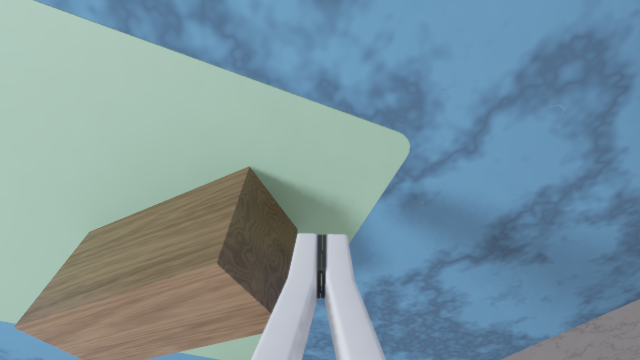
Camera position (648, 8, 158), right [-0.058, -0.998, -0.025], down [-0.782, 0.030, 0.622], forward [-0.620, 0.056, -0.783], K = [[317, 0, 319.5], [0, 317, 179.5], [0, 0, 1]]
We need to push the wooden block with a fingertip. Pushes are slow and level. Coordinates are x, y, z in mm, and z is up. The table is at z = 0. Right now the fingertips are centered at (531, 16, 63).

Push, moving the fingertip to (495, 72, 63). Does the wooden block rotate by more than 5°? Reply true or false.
false

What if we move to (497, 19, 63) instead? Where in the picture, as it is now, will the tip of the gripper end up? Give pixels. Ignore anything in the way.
(320, 290)

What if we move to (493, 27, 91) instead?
(302, 349)

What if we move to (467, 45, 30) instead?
(286, 273)

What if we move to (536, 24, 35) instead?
(306, 201)
